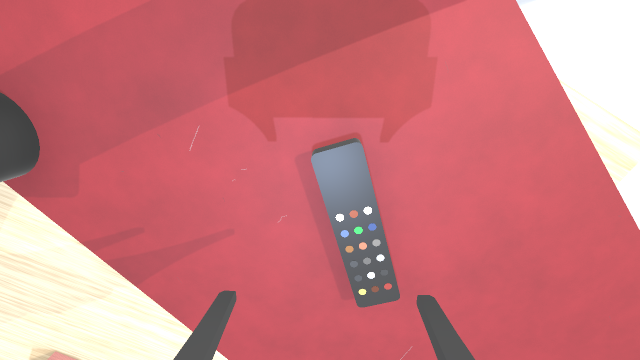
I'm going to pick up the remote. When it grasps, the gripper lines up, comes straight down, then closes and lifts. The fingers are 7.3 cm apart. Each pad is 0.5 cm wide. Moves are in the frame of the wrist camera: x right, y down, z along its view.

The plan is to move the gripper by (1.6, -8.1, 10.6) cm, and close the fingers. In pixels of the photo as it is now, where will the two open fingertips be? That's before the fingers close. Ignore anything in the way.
(297, 137) and (390, 137)

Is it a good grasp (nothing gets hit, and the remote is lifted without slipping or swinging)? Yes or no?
No
